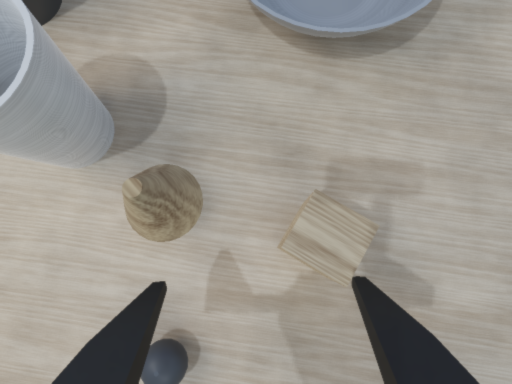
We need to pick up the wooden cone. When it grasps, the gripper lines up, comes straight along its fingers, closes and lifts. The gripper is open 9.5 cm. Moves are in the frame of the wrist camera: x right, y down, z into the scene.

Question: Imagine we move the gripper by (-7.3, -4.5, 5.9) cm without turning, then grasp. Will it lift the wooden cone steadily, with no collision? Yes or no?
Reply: Yes

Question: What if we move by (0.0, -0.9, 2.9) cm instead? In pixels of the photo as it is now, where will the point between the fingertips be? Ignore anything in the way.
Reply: (258, 253)

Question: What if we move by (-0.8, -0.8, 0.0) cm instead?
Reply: (243, 266)

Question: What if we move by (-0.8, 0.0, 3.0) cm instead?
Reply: (245, 267)

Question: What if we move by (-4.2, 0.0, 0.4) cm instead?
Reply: (178, 280)

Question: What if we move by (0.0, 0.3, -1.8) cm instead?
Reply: (258, 300)

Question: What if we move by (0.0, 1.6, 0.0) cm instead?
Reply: (258, 313)

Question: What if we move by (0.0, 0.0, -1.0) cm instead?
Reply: (258, 288)
